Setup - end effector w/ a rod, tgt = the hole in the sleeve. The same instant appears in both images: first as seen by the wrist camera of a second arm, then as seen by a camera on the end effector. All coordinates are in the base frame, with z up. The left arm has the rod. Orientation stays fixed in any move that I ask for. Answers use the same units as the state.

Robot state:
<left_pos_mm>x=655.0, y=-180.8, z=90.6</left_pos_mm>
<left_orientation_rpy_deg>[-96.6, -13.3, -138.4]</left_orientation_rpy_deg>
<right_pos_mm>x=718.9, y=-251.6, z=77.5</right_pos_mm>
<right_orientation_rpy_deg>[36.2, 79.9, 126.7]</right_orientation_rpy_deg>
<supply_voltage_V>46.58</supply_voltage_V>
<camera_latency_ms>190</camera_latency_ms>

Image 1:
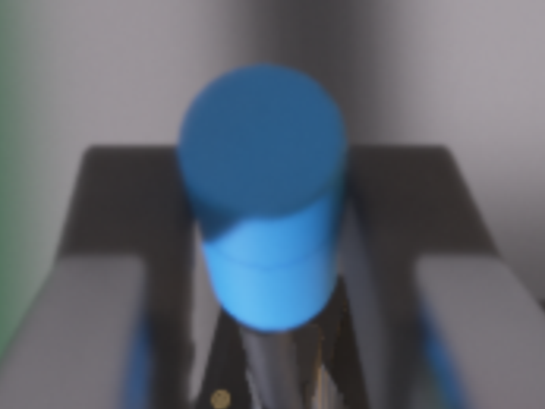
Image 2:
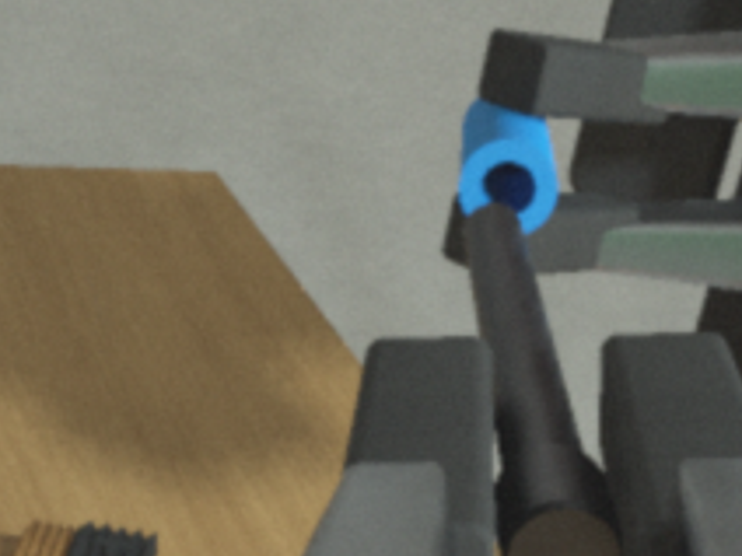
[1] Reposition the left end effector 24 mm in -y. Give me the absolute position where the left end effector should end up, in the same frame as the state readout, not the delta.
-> x=655.0, y=-204.8, z=90.6

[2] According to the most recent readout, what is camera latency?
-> 190 ms
